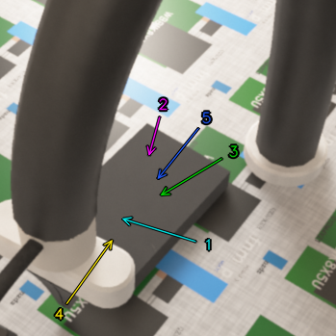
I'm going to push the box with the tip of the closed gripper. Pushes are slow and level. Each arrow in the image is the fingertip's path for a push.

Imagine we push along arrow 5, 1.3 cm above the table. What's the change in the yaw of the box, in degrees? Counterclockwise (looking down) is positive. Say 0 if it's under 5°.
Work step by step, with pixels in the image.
The push goes from [198, 128] to [158, 178].
In the image, it goes mostly down.
The center of mass is at [137, 205].
The push's line passes through the center of mass.
Pushing down, through the center of mass, slides it with almost no turn.
Answer: 0
